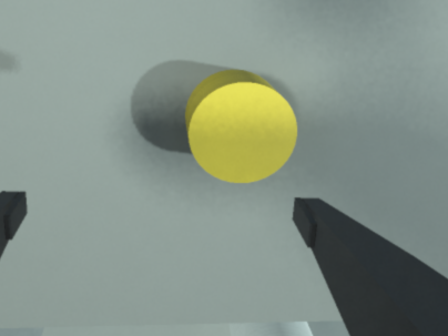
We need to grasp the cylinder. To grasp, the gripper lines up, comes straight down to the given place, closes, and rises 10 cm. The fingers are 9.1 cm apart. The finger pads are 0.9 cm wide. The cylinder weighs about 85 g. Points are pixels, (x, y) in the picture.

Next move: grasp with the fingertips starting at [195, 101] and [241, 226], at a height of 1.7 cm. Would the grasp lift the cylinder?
No.
